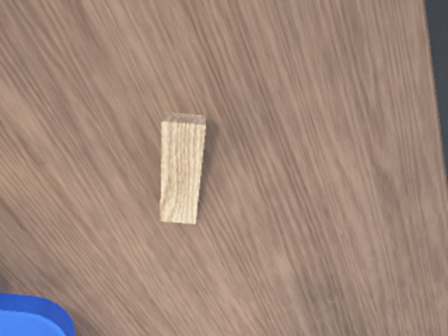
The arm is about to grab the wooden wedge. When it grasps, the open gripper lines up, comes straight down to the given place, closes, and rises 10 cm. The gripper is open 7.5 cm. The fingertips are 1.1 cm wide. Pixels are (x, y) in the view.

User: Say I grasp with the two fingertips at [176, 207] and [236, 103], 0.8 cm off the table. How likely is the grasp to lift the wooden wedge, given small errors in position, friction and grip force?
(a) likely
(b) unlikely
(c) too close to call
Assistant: b
